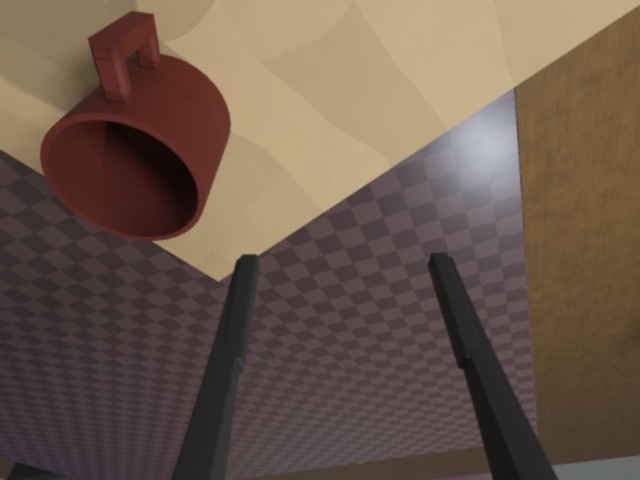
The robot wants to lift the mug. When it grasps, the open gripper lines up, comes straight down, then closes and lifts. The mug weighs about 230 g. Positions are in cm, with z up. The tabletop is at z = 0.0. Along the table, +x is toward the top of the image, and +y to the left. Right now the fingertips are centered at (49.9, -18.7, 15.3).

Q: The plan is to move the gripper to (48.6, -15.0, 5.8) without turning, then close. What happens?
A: A finger hits the mug on the way in.

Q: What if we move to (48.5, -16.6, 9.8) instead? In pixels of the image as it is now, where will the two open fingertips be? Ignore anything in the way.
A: (234, 202) and (360, 200)

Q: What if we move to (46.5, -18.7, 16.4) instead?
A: (265, 331) and (417, 329)

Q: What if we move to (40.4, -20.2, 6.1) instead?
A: (306, 256) and (394, 256)

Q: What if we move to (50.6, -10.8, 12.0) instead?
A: (88, 198) and (238, 196)

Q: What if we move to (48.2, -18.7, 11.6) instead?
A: (271, 229) and (404, 227)

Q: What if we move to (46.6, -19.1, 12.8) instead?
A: (281, 268) and (412, 267)

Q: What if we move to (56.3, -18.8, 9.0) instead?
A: (260, 35) and (428, 33)

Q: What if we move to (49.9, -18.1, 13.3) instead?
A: (251, 226) and (405, 224)
